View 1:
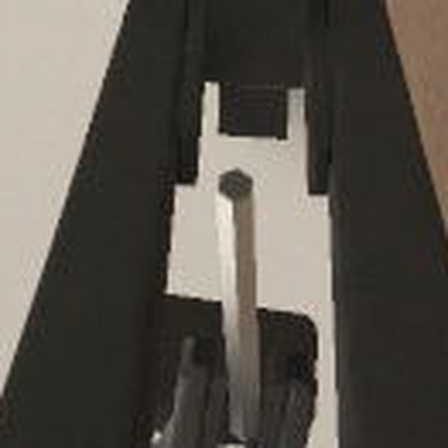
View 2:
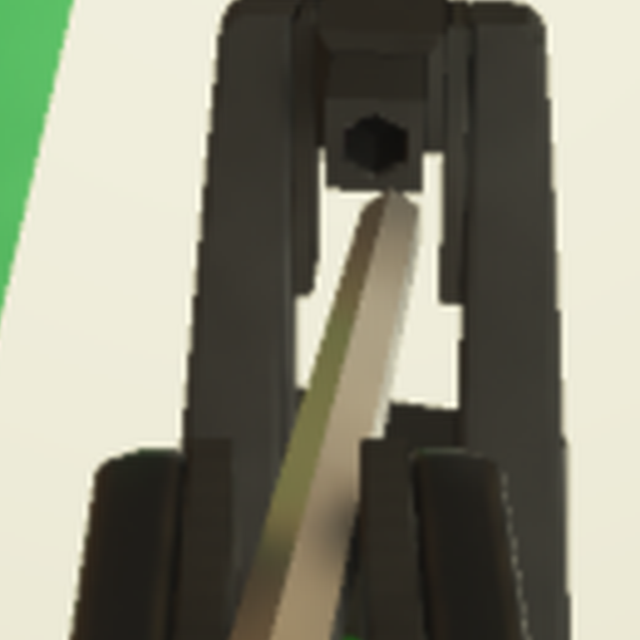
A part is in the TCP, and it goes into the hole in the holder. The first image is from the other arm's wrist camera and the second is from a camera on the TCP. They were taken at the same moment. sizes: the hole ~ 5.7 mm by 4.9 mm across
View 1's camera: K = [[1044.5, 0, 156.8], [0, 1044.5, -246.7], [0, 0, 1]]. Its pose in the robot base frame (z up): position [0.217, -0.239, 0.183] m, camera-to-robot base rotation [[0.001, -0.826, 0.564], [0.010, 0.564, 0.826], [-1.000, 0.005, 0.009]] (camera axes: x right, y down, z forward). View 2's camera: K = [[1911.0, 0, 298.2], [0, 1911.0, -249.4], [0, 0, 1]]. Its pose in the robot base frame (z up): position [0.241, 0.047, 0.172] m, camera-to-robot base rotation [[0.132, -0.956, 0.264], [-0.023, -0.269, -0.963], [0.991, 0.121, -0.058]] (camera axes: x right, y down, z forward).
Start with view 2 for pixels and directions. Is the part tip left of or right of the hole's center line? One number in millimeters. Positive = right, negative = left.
1.9

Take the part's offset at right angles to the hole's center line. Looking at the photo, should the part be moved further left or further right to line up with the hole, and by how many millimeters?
Further left, 1.9 mm
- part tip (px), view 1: (234, 184)
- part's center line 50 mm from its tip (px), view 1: (243, 374)

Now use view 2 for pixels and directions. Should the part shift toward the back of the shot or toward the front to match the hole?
Toward the back

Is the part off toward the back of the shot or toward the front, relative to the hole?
Toward the front
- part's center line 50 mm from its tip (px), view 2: (314, 533)
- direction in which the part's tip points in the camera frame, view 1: [-0.07, -0.81, -0.58]

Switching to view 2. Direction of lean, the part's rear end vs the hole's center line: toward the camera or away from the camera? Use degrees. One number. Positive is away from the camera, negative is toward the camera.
-17

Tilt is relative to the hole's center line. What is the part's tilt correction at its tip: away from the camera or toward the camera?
The tip needs 17° toward the camera.
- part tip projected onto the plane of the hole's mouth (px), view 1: (237, 106)
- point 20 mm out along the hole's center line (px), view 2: (360, 298)
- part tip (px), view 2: (392, 220)
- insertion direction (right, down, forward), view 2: [0.09, -0.36, 0.93]
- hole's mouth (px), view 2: (374, 146)
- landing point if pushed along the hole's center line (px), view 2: (398, 137)
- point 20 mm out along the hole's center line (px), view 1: (248, 245)
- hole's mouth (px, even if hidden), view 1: (253, 112)

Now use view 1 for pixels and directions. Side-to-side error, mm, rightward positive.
-1.9 mm

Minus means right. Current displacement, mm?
1.9 mm
